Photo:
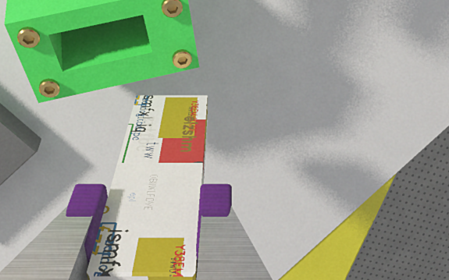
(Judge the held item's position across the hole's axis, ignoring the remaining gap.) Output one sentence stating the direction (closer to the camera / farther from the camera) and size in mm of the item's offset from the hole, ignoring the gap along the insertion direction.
The item is 26 mm farther from the camera.

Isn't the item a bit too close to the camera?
No

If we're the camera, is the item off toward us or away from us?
away from us

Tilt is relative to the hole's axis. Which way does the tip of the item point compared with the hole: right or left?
Right

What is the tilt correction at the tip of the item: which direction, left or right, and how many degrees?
Left, 12°

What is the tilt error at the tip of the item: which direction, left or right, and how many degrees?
Right, 12°

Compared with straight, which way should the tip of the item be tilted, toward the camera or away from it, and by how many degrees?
Toward the camera, 9°

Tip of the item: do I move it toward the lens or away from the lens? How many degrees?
Toward the lens, 9°

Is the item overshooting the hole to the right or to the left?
right

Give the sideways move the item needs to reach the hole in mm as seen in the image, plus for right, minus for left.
-19 mm

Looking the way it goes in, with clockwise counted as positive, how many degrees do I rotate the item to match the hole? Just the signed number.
-7

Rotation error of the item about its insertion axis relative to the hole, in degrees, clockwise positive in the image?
+7
